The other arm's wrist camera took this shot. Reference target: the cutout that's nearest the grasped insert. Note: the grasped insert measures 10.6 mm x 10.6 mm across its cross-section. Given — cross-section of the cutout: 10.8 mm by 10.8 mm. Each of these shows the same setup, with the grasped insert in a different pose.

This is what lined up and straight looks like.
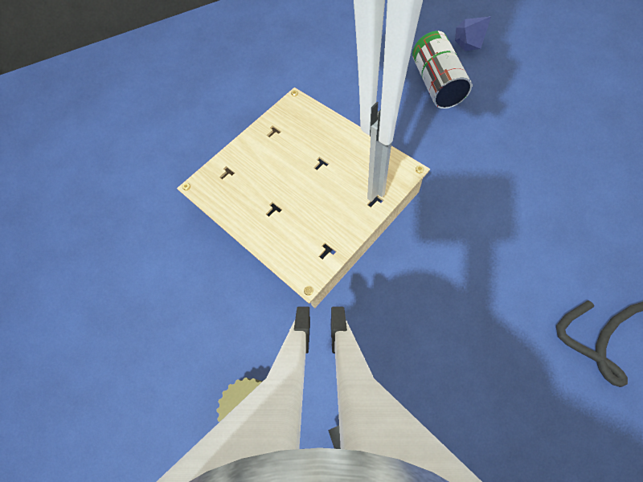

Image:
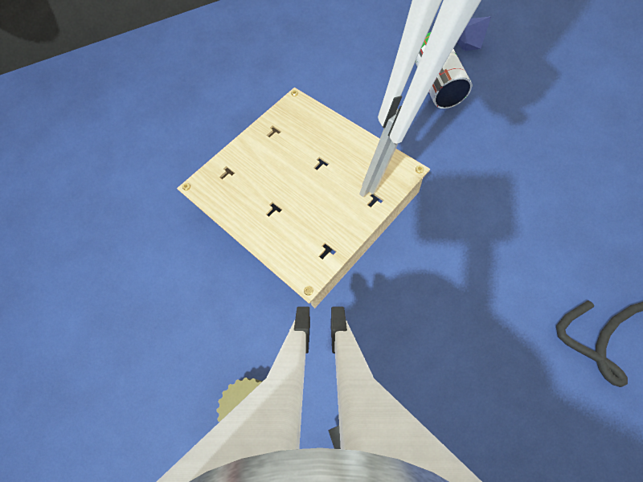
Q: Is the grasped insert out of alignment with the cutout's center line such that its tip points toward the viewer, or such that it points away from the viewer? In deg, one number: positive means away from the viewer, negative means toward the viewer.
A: -3

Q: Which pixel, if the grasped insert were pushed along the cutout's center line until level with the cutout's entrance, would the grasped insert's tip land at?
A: x=365, y=194

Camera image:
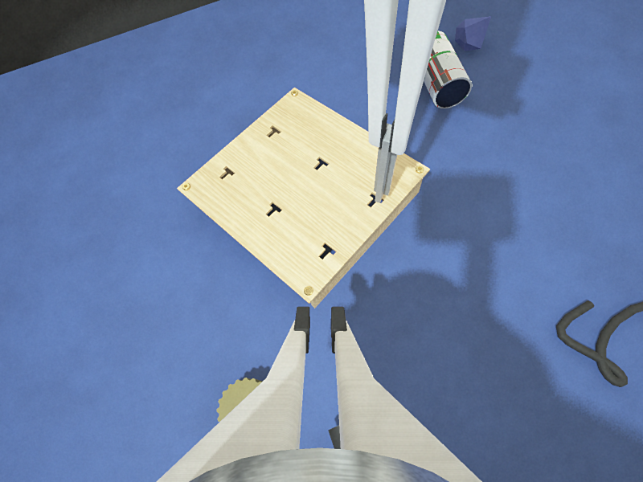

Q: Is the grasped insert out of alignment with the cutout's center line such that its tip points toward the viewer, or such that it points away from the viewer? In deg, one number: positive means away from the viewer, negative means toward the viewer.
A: 6

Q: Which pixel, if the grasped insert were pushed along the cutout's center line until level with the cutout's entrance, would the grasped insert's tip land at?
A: x=379, y=202

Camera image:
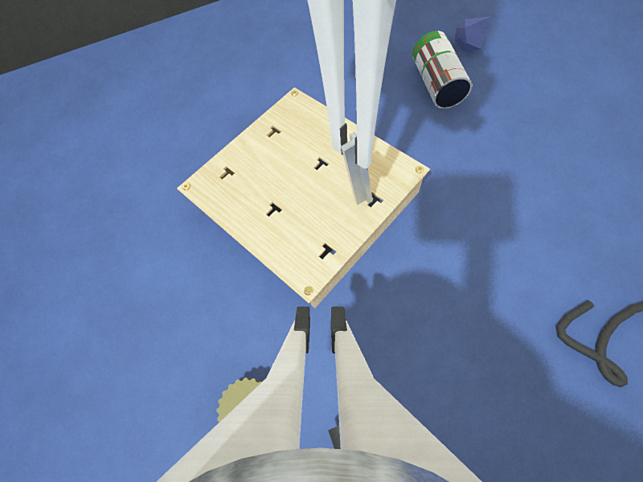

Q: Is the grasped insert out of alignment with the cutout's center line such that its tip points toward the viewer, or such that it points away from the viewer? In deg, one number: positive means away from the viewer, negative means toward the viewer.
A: 7

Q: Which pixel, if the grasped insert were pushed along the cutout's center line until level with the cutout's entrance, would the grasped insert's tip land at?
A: x=362, y=200

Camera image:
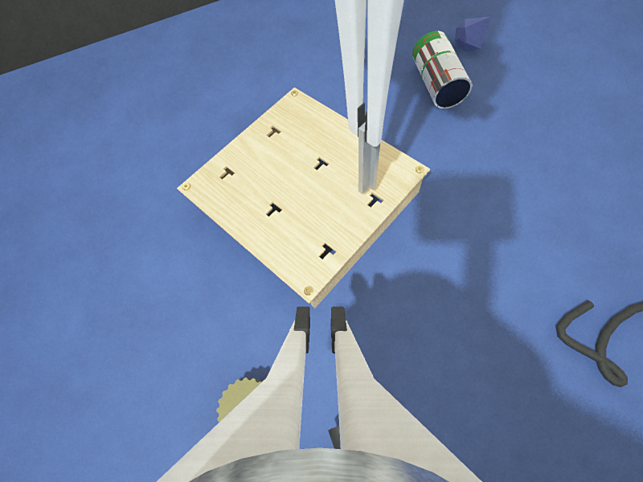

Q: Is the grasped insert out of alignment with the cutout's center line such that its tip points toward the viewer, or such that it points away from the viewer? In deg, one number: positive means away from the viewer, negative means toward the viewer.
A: 6

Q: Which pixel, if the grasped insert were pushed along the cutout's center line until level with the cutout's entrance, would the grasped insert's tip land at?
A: x=364, y=195

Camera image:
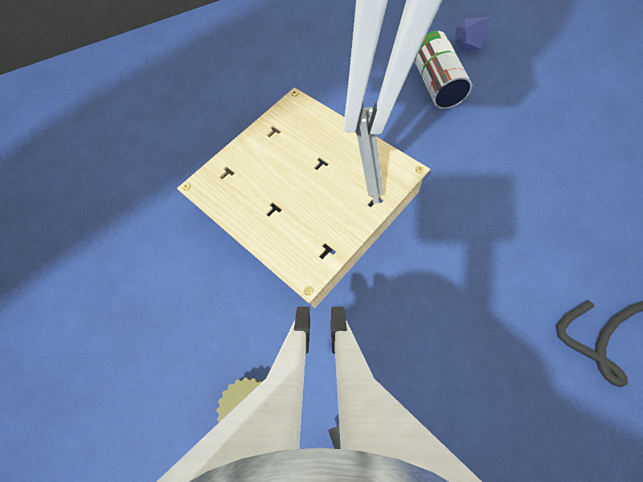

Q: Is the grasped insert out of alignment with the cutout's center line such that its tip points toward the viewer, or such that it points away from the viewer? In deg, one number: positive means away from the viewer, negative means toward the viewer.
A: -6

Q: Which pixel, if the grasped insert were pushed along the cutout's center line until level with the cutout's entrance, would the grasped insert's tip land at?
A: x=375, y=202

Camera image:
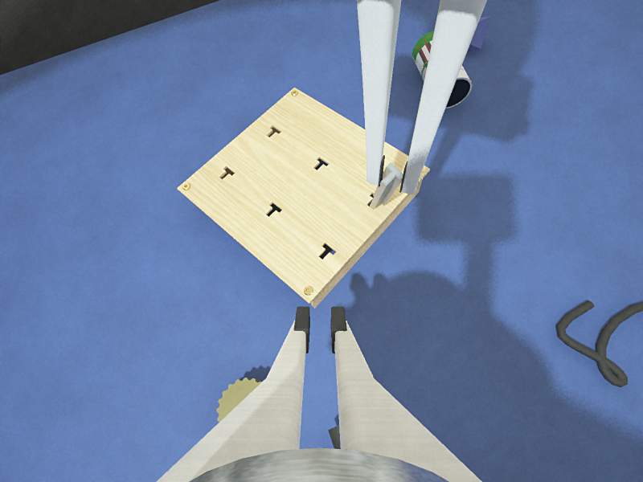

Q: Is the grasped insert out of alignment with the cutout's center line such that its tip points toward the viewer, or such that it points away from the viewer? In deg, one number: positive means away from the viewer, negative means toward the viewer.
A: 20

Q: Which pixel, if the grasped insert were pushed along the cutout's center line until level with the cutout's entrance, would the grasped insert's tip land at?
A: x=376, y=203

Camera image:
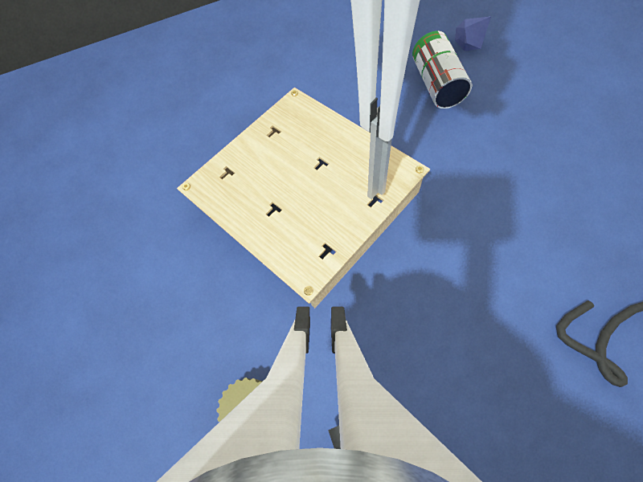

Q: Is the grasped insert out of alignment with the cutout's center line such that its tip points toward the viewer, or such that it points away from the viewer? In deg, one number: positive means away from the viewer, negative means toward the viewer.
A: 0

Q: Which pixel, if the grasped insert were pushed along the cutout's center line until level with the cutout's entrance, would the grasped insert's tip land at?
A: x=373, y=201
